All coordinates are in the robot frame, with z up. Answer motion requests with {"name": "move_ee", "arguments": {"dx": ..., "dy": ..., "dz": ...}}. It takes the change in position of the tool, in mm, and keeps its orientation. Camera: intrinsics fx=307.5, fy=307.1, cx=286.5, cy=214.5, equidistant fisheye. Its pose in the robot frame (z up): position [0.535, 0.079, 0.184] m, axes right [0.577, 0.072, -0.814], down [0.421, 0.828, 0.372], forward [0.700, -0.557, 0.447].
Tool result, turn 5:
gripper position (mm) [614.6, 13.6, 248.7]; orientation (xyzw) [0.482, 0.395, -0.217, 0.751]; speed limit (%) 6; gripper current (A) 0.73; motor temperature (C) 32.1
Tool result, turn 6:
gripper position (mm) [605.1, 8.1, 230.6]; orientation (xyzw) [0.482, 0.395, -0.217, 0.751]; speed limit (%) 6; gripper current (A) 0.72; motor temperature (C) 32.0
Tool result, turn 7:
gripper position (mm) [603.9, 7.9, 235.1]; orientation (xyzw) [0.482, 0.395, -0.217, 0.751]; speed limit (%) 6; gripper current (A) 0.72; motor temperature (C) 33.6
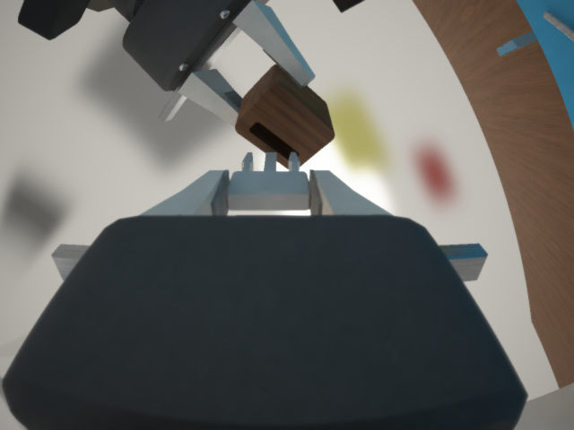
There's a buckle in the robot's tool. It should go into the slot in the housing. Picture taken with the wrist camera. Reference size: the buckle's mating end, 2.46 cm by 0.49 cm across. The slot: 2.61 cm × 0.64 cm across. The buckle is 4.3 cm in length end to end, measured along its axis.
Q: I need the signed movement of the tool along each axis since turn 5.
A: [-10.7, -5.7, -13.6]
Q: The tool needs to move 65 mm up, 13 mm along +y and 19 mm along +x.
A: {"name": "move_ee", "arguments": {"dx": 19.0, "dy": 13.0, "dz": 65.0}}
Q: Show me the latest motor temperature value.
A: 33.6 C
